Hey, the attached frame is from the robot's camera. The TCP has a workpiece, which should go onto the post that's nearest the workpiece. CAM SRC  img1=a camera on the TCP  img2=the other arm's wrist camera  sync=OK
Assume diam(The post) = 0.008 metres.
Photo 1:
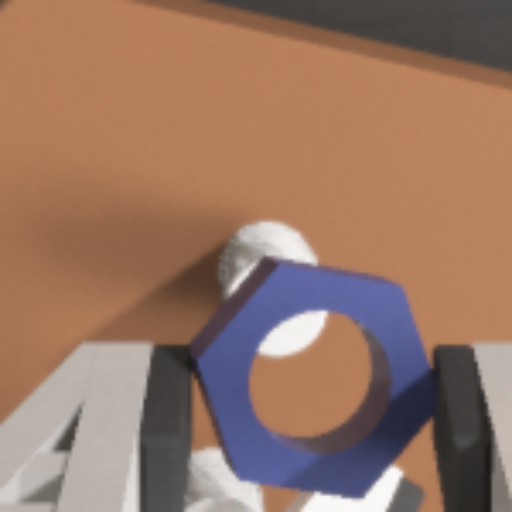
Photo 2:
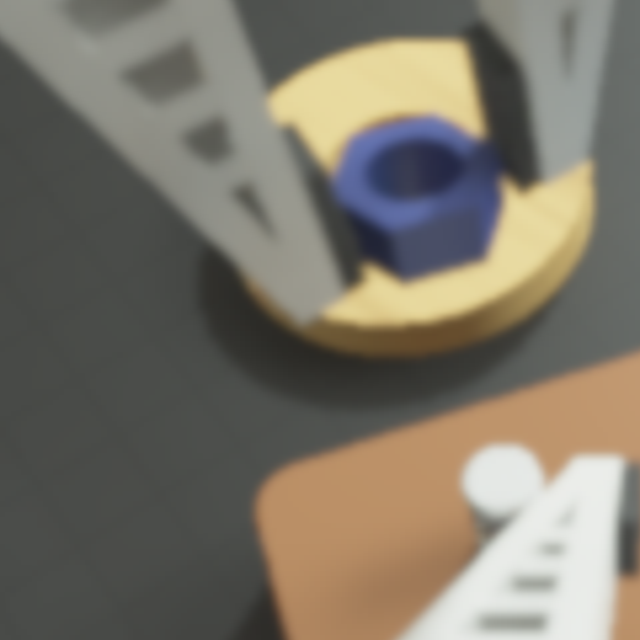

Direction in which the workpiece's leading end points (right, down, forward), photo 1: [-0.14, -0.06, 0.99]
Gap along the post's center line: 36.0 mm
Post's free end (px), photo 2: (501, 478)
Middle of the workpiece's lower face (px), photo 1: (303, 368)
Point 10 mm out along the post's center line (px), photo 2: (489, 427)
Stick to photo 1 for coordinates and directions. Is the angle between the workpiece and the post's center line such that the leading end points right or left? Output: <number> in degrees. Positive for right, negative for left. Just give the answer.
-5.3
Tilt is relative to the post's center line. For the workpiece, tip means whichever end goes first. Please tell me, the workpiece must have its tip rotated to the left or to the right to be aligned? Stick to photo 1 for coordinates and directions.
To the right.
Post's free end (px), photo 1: (275, 307)
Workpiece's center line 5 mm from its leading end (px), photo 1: (316, 379)
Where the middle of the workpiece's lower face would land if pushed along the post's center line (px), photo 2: (478, 447)
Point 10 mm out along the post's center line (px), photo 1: (282, 339)
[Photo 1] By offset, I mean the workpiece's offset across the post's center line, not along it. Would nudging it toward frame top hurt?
Yes
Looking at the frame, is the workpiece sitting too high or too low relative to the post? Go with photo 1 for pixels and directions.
Too high
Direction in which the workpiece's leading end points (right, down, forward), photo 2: [0.01, 0.68, 0.74]
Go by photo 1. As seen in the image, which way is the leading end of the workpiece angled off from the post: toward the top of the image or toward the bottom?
bottom
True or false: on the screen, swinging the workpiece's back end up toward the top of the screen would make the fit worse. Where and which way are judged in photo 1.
True
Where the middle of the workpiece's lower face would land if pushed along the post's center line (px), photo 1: (274, 248)
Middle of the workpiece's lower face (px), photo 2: (425, 230)
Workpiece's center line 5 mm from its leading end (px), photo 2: (417, 185)
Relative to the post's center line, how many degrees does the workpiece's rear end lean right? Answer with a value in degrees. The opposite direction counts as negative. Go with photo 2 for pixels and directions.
2.7
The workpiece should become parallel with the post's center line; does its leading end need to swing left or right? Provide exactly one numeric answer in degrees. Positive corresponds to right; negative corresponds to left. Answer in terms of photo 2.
2.7
